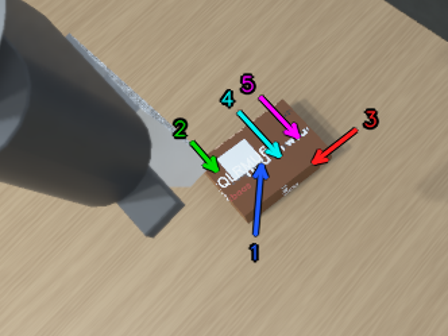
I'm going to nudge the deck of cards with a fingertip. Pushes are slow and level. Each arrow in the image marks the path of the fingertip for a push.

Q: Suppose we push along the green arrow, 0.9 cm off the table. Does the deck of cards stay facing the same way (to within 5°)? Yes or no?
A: No
